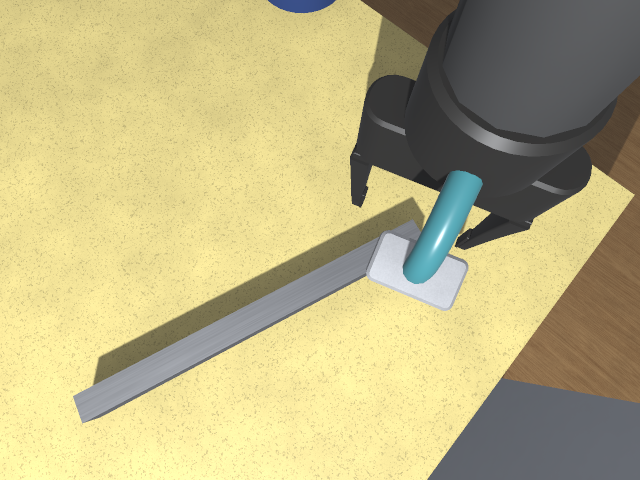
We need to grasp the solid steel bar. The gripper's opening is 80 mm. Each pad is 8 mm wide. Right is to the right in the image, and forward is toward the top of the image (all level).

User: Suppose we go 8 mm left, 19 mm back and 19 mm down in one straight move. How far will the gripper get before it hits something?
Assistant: About 20 mm
